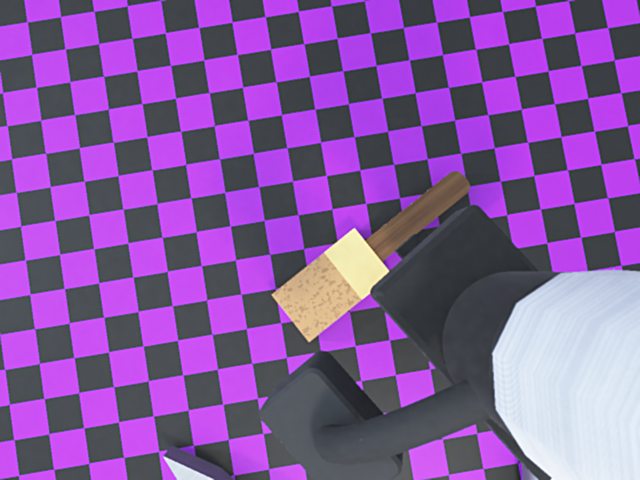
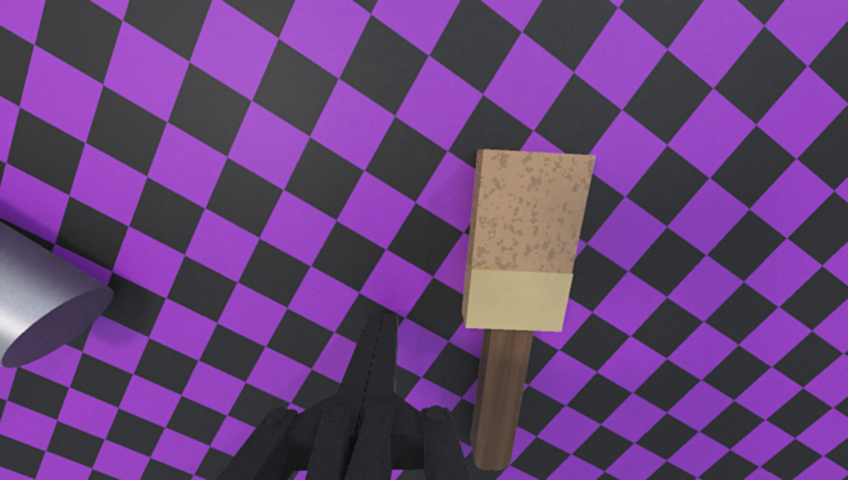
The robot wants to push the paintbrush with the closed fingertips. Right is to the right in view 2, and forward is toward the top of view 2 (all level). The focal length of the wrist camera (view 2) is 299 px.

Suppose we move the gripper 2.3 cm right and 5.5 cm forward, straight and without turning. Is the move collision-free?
Yes.
